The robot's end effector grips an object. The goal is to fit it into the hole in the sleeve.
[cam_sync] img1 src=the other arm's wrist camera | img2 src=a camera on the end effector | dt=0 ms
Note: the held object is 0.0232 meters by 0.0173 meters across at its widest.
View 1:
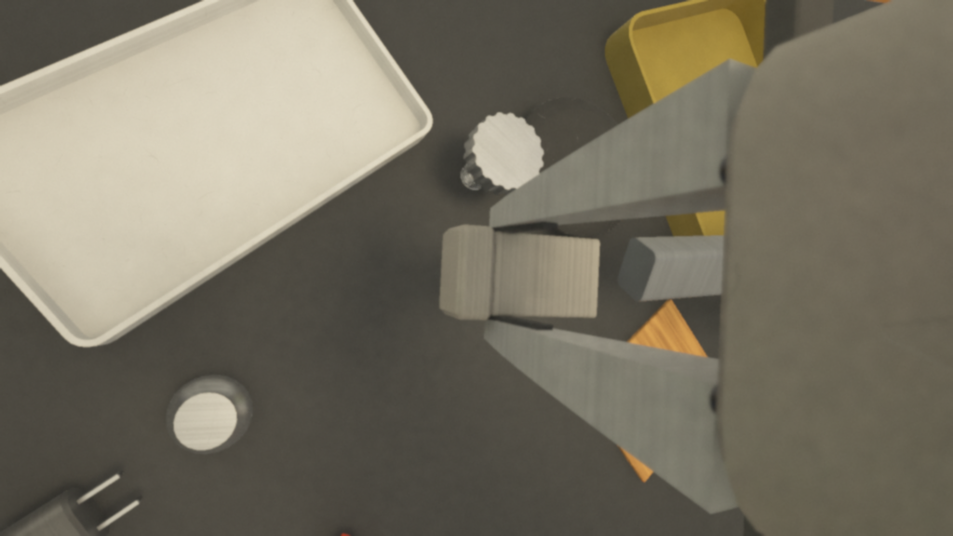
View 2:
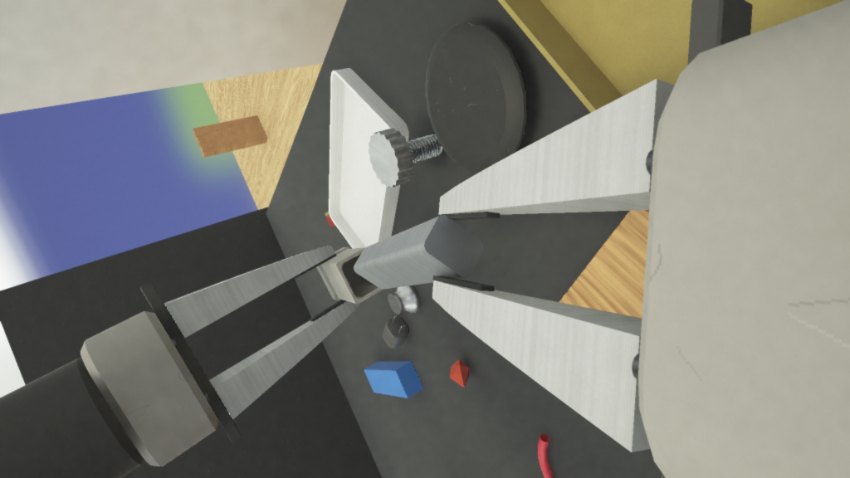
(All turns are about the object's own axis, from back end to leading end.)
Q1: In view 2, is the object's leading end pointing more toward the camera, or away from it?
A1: away
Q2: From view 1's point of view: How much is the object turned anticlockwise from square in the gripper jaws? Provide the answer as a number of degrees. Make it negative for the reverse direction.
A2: 29
